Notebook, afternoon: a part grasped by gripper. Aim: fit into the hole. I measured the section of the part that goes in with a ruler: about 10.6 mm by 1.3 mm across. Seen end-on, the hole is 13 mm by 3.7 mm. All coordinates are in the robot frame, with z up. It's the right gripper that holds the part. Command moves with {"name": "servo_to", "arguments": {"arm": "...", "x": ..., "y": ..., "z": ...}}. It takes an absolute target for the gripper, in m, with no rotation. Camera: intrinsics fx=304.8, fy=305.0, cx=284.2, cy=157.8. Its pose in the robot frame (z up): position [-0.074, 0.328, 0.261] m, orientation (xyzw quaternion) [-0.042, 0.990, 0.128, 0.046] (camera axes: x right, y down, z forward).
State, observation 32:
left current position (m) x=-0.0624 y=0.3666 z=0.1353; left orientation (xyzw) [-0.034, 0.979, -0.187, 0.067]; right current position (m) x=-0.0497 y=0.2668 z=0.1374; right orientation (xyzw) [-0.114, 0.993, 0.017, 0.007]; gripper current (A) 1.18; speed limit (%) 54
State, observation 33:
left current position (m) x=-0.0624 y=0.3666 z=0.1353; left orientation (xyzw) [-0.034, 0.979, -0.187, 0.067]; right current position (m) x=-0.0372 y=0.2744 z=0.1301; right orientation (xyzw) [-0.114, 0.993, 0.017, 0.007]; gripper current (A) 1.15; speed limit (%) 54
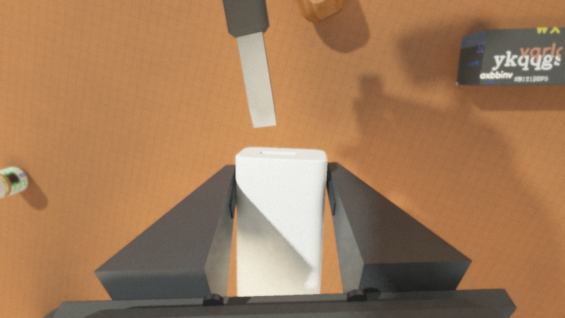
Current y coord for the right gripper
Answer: 0.2744

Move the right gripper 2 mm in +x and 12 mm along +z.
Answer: {"name": "servo_to", "arguments": {"arm": "right", "x": -0.0352, "y": 0.2744, "z": 0.1421}}

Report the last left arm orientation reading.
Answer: [-0.034, 0.979, -0.187, 0.067]
